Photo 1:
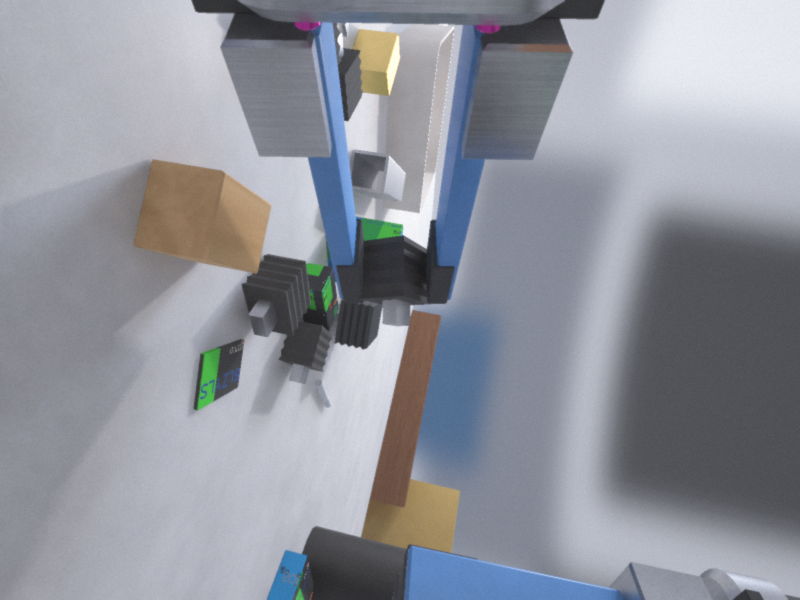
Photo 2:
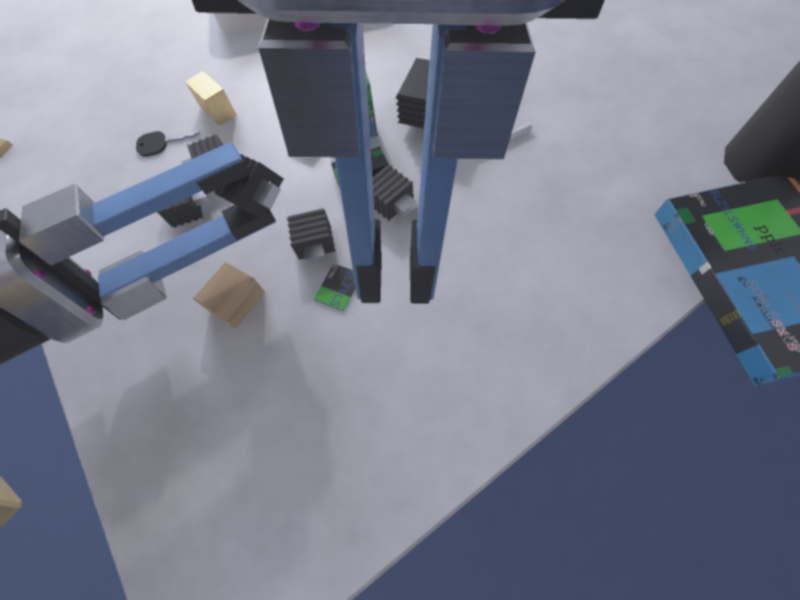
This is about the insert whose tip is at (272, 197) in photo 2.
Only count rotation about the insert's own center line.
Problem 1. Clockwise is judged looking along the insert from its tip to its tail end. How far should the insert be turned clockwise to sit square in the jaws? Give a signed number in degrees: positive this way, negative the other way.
28
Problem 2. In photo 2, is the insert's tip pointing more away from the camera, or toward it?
toward
